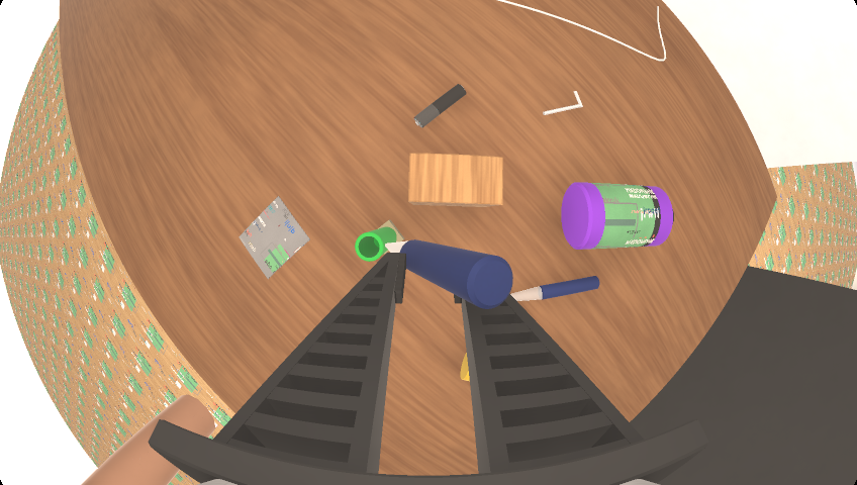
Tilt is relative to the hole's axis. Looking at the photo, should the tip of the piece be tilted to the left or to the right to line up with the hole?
To the right.
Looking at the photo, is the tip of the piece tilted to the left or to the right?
To the left.
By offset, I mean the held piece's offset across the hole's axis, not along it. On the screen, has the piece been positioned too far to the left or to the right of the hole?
It has been positioned too far to the right.
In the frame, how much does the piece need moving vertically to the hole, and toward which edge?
1 mm, toward the bottom edge
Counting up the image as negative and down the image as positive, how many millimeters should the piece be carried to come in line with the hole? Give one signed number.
+1 mm
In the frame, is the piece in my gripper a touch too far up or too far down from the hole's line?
up
